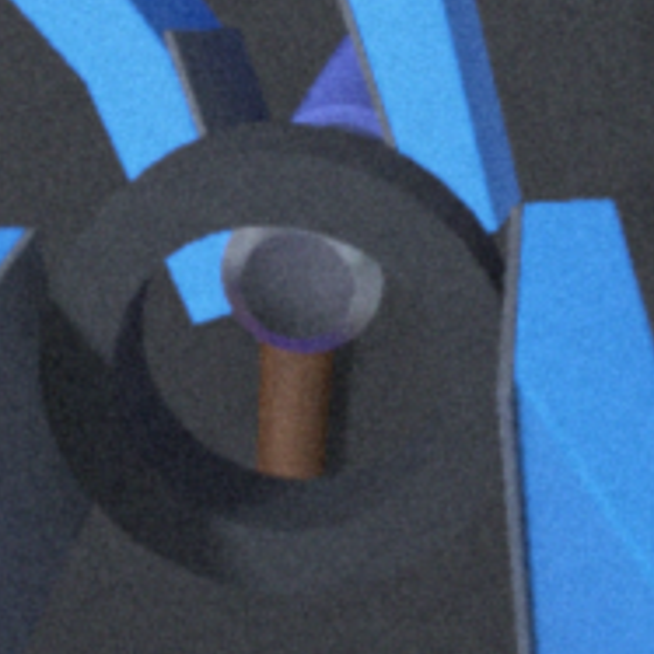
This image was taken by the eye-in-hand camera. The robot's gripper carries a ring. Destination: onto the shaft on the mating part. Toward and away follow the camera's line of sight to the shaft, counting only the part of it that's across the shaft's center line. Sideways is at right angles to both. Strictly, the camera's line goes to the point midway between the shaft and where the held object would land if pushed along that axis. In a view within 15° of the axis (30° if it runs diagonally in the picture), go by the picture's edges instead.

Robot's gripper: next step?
It's lined up and straight, so slide it straight on.
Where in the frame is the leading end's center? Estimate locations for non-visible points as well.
(297, 339)
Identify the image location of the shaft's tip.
(297, 286)
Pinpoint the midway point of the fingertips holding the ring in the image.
(293, 360)
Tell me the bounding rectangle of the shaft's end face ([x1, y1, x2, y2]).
[240, 232, 354, 339]
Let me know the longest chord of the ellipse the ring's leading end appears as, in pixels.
454 px
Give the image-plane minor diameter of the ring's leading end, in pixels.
409 px
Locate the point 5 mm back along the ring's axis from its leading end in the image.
(285, 367)
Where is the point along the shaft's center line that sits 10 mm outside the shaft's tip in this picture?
(274, 335)
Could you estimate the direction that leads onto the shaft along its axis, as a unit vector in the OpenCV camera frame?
[0.03, -0.35, 0.94]
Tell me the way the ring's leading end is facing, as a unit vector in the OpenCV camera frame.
[0.03, -0.35, 0.94]
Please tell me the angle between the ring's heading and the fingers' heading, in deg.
5°
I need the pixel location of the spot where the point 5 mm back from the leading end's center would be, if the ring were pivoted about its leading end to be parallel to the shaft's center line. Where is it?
(285, 367)
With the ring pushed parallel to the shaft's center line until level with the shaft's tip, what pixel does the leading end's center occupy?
(320, 286)
